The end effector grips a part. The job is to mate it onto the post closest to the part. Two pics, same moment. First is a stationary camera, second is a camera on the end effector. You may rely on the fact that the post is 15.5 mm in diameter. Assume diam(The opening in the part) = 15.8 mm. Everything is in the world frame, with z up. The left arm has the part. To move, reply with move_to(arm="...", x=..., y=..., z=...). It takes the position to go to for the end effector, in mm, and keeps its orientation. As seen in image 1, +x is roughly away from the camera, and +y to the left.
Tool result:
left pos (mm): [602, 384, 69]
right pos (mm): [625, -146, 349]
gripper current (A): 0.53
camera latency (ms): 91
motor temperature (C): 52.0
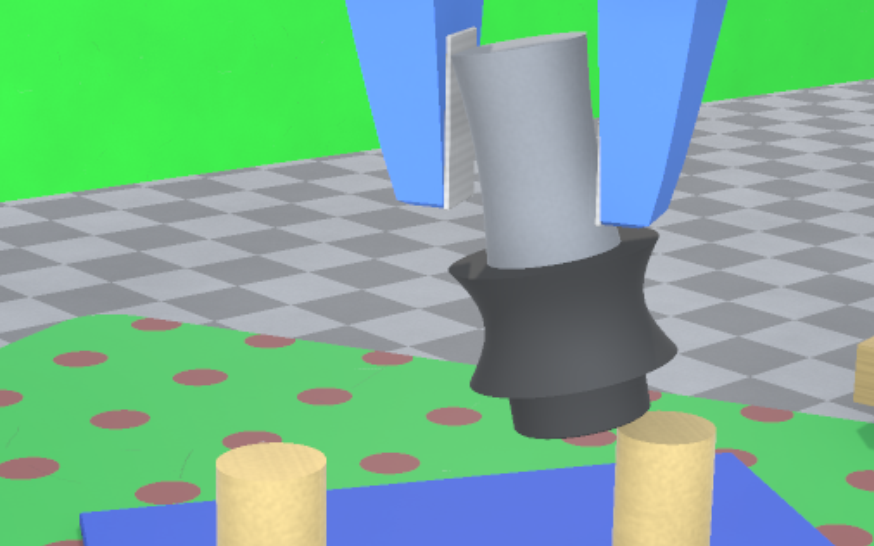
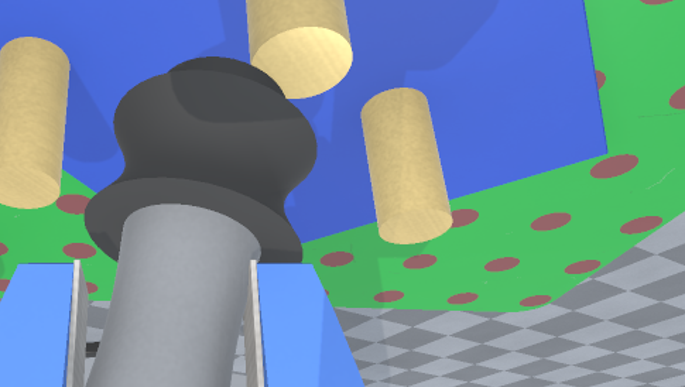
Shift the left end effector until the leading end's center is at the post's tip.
move_to(arm="left", x=605, y=371, z=67)
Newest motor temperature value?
52.0 C
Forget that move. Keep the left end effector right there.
move_to(arm="left", x=602, y=384, z=69)
